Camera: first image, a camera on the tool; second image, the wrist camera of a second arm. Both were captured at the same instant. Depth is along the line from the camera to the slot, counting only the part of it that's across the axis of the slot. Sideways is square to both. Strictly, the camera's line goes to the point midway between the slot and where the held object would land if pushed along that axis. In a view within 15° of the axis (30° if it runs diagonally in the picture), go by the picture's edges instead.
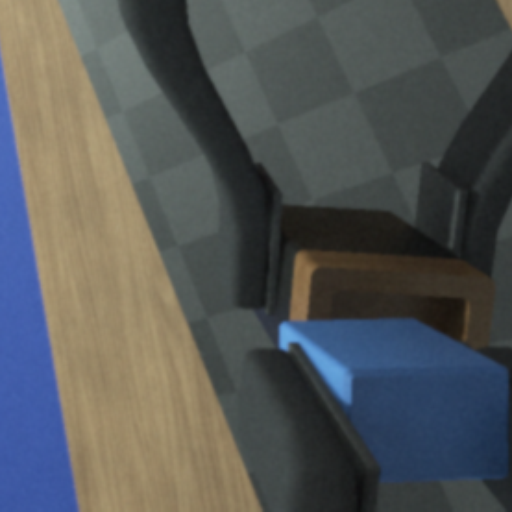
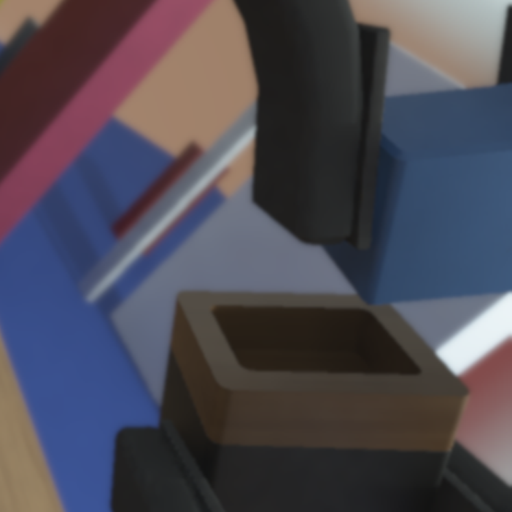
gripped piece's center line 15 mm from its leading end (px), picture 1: (399, 403)
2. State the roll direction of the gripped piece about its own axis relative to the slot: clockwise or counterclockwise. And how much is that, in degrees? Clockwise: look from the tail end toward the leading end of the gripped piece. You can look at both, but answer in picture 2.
3° counterclockwise
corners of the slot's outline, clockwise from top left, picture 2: (207, 304), (368, 308), (426, 375), (242, 370)
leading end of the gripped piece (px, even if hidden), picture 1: (347, 365)
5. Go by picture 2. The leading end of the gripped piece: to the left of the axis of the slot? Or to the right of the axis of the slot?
right
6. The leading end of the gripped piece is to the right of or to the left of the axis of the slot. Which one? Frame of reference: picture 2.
right
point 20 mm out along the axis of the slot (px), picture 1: (455, 397)
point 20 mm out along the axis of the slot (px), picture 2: (338, 208)
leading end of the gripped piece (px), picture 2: (424, 265)
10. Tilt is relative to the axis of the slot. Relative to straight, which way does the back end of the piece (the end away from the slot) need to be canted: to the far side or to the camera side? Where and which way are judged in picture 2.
Far side
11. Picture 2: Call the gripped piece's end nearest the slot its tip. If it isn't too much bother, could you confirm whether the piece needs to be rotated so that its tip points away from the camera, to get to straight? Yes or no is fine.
No
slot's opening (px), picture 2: (309, 337)
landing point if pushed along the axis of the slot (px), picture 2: (403, 339)
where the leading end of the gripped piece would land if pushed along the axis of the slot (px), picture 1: (322, 332)
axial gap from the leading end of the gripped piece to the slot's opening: 11.8 mm
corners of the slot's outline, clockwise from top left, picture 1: (332, 289), (470, 298), (460, 384), (324, 375)
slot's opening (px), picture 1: (397, 337)
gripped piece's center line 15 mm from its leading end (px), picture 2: (450, 168)
